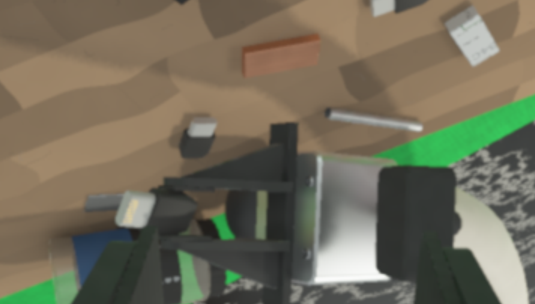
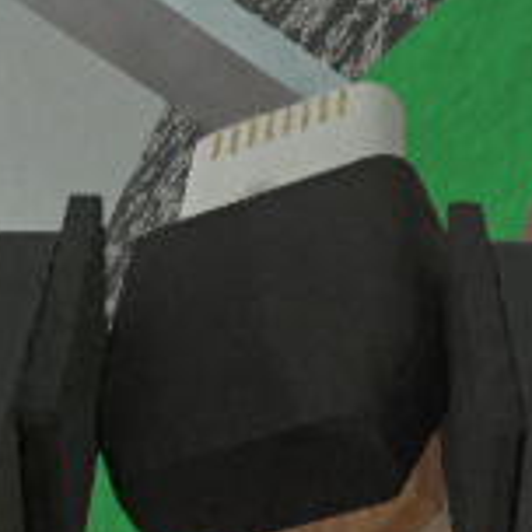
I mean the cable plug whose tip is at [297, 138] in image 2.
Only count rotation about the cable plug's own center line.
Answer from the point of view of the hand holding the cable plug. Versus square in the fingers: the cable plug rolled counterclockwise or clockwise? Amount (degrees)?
26 degrees counterclockwise
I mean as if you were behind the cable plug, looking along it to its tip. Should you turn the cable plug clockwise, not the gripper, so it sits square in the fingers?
yes
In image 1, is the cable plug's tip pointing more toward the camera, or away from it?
toward
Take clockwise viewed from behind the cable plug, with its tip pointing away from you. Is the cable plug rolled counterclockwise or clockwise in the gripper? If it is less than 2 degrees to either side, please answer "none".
counterclockwise
